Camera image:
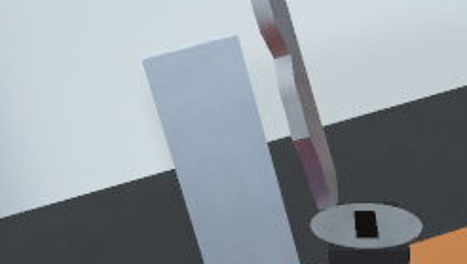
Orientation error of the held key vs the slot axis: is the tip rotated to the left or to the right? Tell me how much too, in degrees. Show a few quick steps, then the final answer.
Tip at (328, 205)
20 mm back along its center line: (284, 53)
If it were straight, that would be at (327, 48)
The difference has a component of 45.0 px to the left
At about 8.23 px/mm, that's 45.0 / 8.23 = 5.5 mm
Its back end leans asin(5.5 / 20) = 16° that way, so its tip points to the right
=> right, 16°
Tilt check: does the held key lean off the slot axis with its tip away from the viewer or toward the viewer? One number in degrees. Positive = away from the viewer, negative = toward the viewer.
-7
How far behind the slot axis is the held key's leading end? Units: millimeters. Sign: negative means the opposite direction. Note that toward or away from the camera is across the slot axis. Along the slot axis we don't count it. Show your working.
Tip at (328, 205), slot at (365, 224)
Gap along the axis ≈ 1.9 mm
Pushed straight in, it lands at (328, 219)
Its miss has a component of 4.7 px away from the viewer
Scale that way ≈ 3.16 px/mm
Offset = 4.7 / 3.16 = 1.5 mm
=> 1.5
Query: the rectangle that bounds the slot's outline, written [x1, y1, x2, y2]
[353, 211, 379, 238]
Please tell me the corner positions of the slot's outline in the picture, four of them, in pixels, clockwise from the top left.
(353, 211), (374, 211), (379, 238), (356, 238)
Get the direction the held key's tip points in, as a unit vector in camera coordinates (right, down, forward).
[0.28, 0.95, 0.12]
